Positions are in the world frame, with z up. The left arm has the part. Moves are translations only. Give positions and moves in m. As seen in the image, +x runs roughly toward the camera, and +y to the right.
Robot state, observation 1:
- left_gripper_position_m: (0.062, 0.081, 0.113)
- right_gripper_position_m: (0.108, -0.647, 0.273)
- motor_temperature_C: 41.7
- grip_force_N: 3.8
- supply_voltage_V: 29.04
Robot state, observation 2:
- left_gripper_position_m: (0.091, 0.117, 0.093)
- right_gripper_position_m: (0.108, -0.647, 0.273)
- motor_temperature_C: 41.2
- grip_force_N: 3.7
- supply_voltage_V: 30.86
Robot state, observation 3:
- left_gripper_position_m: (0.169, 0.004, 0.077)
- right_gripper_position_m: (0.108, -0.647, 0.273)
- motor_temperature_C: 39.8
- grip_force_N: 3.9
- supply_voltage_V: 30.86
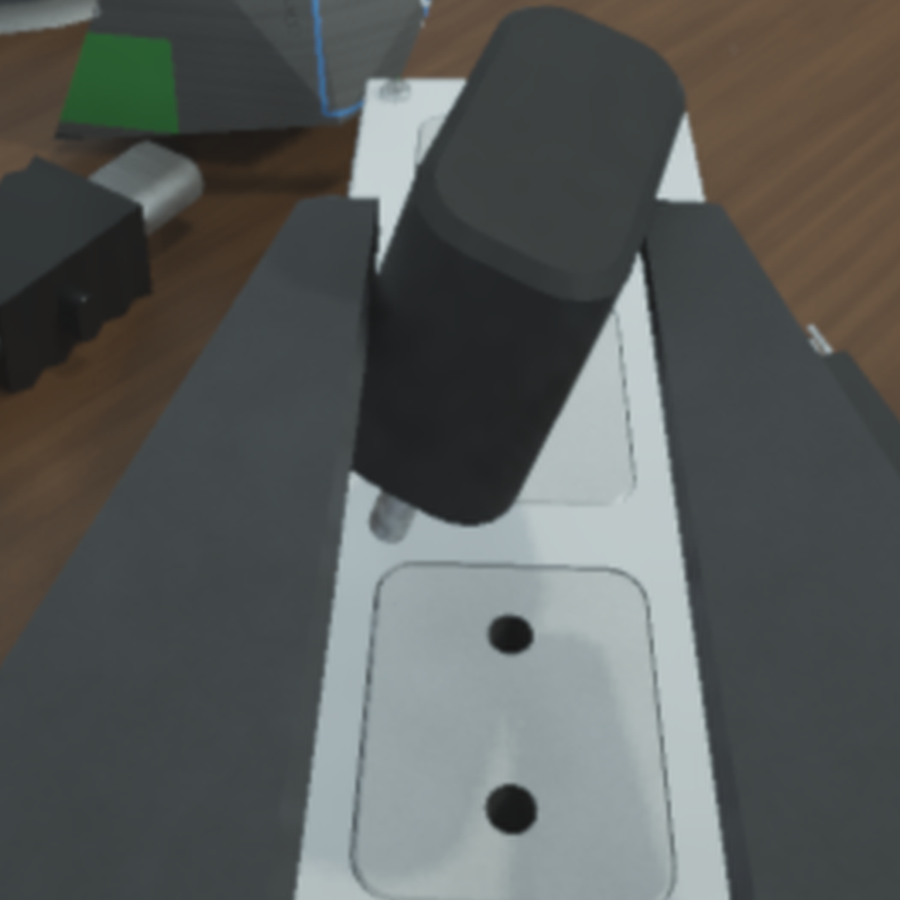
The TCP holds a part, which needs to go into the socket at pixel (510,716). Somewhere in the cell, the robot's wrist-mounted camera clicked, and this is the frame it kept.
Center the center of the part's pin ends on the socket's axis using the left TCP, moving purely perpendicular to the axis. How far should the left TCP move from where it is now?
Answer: (0.021, 0.010, 0.000)
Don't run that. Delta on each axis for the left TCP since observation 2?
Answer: (0.078, -0.113, -0.016)
